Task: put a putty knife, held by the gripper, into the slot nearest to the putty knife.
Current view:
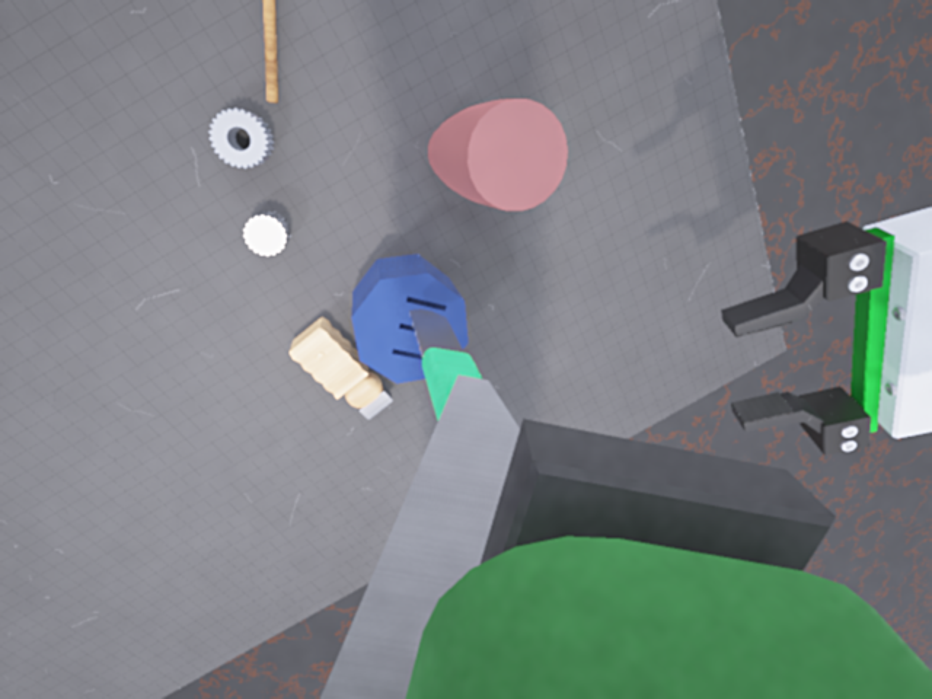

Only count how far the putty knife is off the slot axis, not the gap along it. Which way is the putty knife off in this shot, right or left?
It's off to the left.
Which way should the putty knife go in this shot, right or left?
It should go right.
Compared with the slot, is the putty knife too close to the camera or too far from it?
Too far
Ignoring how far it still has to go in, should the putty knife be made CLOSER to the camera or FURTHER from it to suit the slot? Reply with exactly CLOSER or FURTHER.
CLOSER
